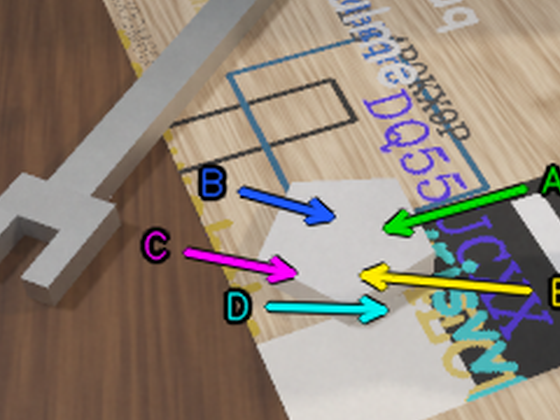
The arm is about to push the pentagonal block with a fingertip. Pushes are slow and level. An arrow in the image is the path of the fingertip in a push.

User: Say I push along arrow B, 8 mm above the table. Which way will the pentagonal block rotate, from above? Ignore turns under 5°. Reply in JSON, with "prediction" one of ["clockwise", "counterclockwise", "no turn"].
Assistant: {"prediction": "clockwise"}
